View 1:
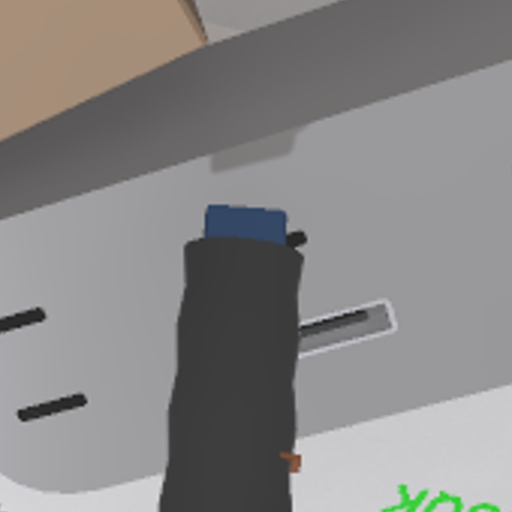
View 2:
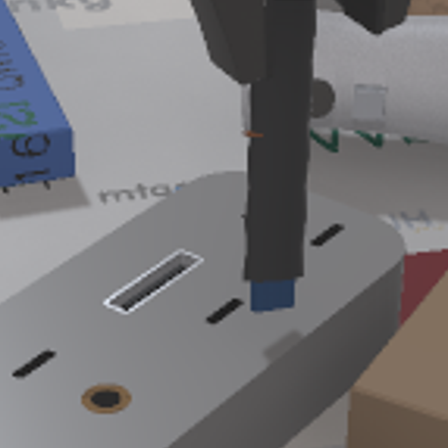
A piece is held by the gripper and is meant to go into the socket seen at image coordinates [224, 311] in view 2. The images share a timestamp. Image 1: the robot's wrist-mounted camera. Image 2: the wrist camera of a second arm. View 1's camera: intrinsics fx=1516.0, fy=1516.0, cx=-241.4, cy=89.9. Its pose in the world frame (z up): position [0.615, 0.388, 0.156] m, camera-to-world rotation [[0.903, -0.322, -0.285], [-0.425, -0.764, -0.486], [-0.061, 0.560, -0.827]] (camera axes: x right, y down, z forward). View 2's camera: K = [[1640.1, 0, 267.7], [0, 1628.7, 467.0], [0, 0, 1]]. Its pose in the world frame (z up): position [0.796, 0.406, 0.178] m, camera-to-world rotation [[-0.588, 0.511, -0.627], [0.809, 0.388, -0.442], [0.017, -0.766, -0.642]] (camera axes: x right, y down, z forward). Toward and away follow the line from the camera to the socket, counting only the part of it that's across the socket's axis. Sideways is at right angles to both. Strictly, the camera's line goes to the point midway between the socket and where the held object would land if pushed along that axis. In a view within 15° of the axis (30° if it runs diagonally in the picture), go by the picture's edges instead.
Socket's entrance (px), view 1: (267, 247)
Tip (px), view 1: (246, 211)
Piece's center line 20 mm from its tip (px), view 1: (234, 372)
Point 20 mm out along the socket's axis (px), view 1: (309, 373)
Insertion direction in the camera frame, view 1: [0.06, -0.56, 0.83]
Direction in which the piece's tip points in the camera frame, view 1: [0.25, -0.76, 0.60]
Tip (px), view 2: (272, 308)
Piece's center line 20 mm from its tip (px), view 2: (277, 189)
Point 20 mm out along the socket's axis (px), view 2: (224, 209)
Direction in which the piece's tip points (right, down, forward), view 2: [-0.04, 0.94, 0.33]
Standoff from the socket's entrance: 4.0 mm
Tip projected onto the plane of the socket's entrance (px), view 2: (271, 328)
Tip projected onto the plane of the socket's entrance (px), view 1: (238, 188)

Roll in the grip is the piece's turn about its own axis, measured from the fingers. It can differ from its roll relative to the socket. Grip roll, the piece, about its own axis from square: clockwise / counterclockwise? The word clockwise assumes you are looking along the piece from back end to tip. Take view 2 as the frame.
Counterclockwise

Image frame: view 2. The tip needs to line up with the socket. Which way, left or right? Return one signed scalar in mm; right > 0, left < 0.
-8.0

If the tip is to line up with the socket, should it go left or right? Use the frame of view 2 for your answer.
Left

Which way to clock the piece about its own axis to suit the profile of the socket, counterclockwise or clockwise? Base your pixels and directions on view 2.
Counterclockwise

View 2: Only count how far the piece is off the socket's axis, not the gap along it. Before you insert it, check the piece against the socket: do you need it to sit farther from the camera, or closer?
Farther

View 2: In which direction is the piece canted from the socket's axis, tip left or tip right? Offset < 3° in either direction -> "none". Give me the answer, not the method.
none

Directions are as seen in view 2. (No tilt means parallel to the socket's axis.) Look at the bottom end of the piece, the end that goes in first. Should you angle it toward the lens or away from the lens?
away

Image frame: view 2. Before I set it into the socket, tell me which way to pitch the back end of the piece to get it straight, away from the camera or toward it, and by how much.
Toward the camera by 20.7°

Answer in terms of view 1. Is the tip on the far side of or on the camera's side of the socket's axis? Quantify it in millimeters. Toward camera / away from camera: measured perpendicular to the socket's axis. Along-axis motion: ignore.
9.4 mm to the camera's side
